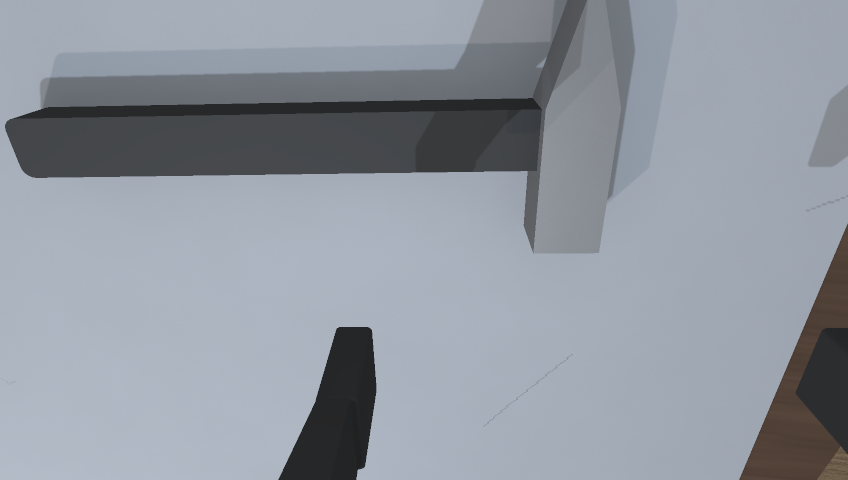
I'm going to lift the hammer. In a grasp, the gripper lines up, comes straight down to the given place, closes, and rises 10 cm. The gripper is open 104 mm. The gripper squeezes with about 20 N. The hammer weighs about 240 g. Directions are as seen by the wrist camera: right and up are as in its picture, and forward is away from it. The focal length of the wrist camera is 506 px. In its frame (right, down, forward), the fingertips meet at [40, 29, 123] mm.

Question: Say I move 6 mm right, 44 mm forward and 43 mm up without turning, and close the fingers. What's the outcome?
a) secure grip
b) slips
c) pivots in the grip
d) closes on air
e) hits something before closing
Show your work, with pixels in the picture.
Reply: Open fingertips: [404, 200] and [722, 198]
Their height above the table: 7 mm
Way in: clear.
The fingers overlap it by 14 mm from their tips.
Width at the pads: 20 mm
Once gripped, the pads press on it head-on.
Weight: about 240 g
Center of mass: [535, 143], 22 mm horizontally from the middle of where it's gripped
The pads can hold that.
Answer: a
